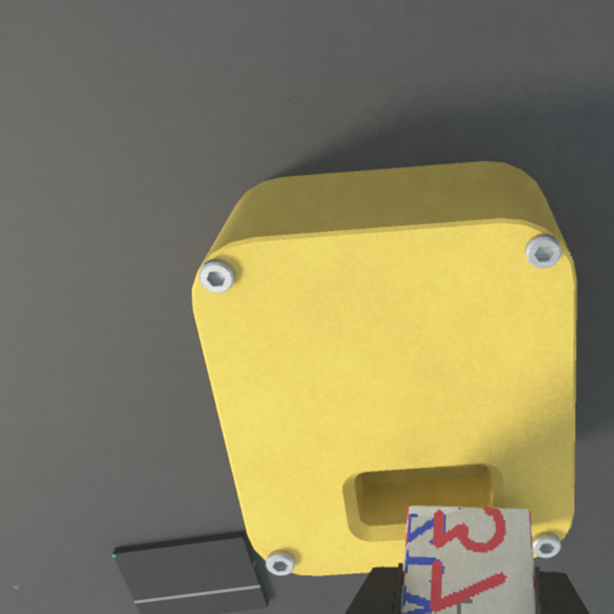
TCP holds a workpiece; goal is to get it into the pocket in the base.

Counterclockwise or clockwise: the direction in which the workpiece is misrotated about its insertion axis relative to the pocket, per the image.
clockwise
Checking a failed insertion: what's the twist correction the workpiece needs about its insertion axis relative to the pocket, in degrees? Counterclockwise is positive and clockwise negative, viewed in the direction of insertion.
3°
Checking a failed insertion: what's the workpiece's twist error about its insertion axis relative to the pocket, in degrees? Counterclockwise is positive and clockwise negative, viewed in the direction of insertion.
-3°
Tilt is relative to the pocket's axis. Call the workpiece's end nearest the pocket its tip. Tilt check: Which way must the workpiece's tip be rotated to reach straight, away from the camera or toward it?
The tip must be rotated 16° away from the camera.
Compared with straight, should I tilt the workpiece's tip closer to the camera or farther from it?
Farther from the camera.
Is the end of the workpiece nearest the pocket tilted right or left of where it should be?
right
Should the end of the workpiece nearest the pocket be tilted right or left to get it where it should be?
left
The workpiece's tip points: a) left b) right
b
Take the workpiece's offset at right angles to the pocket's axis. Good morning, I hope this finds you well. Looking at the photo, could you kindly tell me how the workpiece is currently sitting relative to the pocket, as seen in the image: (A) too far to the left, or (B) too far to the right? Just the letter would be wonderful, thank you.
B
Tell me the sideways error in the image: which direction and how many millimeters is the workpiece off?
Right, 7.9 mm
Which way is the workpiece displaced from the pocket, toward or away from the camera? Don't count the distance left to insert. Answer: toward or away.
away
